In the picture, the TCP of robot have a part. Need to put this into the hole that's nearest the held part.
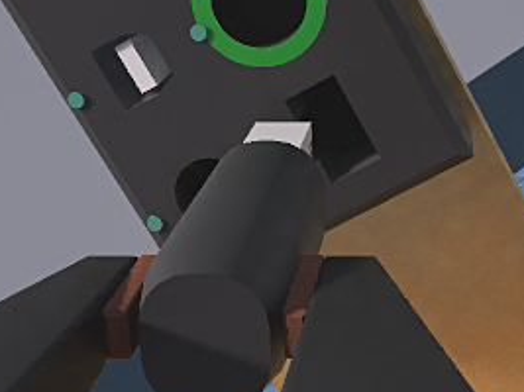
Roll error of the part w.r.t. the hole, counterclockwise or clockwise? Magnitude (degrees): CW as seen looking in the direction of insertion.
clockwise, 28°
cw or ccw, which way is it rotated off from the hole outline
cw
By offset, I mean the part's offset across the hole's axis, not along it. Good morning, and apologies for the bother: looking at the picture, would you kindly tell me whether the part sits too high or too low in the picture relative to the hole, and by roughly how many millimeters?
Too low, by 3 mm
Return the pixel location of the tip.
[286, 168]
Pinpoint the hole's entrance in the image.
[332, 129]
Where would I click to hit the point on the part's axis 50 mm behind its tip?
[216, 320]
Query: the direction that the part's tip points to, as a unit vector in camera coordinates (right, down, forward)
[0.00, -0.35, 0.94]
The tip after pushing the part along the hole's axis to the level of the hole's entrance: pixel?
[293, 152]
